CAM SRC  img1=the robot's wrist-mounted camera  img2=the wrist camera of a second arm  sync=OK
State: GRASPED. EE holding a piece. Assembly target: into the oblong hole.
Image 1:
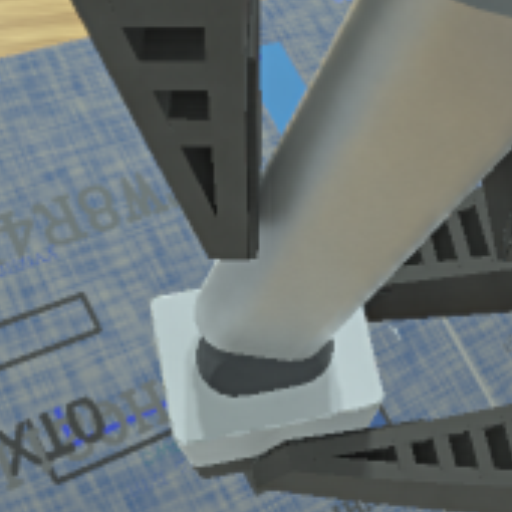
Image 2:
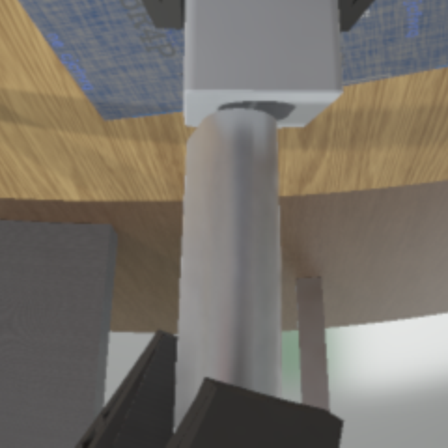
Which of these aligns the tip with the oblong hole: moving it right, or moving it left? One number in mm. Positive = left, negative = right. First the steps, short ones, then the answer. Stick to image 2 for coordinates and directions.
Tip at (230,135), oblong hole at (254,112)
Gap along the axis ≈ 4.0 mm
Pushed straight in, it lands at (230,112)
Its miss has a component of 23.7 px left
Scale that way ≈ 5.79 px/mm
Offset = 23.7 / 5.79 = 4.1 mm
Answer: -4.1
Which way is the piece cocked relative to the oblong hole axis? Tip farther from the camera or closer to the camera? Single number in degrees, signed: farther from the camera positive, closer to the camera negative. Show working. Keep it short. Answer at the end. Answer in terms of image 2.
If it were straight, the piece would be seen about 82° from end-on
It's seen about 66° from end-on
Its back end leans 82 - 66 = 16° closer to the camera, so its tip points farther from the camera
Answer: 16
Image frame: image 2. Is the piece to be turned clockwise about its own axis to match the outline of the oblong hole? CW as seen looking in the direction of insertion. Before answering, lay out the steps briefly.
Across its tip, its midline runs from (195,130) to (264,139)
Matched to the oblong hole, that would run from (193,133) to (266,136)
So it's rolled about 15° clockwise
Answer: No
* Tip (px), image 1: (261,318)
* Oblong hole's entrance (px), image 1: (265,350)
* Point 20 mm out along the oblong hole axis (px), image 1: (263,315)
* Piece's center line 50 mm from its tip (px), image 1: (377,159)
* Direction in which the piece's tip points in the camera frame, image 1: [-0.28, 0.48, 0.83]
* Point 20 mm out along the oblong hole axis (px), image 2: (254,228)
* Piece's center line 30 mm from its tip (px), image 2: (228,310)
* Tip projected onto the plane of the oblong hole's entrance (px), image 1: (262,325)
